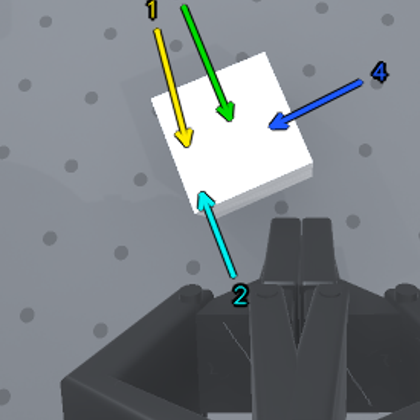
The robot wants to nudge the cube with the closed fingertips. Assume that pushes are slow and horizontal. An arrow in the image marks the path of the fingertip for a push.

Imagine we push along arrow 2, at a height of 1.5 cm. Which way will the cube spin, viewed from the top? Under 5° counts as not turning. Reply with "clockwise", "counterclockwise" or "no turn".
clockwise
